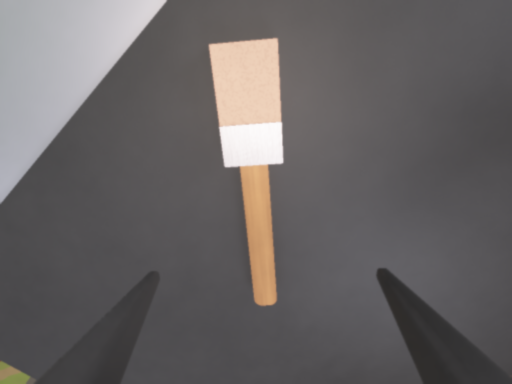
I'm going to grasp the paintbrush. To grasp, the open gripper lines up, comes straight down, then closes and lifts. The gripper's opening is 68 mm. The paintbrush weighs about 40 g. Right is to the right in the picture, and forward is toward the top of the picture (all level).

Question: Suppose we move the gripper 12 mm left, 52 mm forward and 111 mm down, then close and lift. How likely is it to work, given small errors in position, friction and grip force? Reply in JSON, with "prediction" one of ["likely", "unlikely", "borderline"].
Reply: {"prediction": "likely"}

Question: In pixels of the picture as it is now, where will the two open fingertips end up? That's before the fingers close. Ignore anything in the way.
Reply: (186, 75) and (303, 71)
